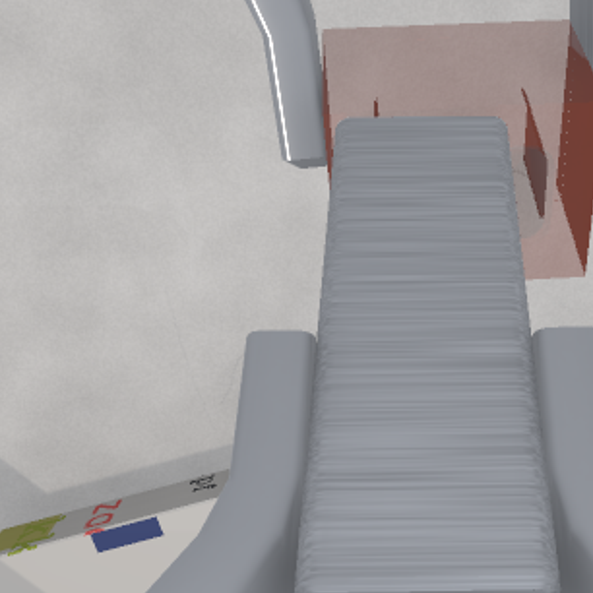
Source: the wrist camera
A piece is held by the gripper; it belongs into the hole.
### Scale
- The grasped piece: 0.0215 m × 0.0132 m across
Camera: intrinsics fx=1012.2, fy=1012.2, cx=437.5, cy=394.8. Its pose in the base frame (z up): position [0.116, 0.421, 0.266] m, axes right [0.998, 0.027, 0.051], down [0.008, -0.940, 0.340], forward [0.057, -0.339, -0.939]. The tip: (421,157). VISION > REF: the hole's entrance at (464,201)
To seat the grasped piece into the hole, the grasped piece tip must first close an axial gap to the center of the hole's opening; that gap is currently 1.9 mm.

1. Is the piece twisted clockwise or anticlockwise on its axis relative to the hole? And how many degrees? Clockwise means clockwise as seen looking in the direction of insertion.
0°

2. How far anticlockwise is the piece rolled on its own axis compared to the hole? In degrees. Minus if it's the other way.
0

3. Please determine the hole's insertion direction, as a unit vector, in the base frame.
[-0.05, 0.39, -0.92]

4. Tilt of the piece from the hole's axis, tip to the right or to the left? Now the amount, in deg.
right, 4°

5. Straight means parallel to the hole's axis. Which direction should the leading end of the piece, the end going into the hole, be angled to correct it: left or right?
left

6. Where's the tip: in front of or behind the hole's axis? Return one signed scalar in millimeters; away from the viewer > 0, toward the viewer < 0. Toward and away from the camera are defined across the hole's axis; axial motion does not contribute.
-8.7

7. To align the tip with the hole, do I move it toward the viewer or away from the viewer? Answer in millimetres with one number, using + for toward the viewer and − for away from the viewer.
-8.7

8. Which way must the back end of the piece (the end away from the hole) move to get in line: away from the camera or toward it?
Toward it

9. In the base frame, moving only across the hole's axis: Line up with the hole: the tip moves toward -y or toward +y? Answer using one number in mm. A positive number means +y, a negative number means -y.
-7.0

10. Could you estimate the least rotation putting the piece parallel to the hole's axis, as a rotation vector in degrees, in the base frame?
[-5, 3, 2]

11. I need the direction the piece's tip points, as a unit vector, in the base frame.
[0.01, 0.47, -0.89]
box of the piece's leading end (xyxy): [341, 117, 501, 195]
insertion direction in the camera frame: [-0.08, -0.68, 0.73]
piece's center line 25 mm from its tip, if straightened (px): (437,273)
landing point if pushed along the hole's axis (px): (420,150)
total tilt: 6°
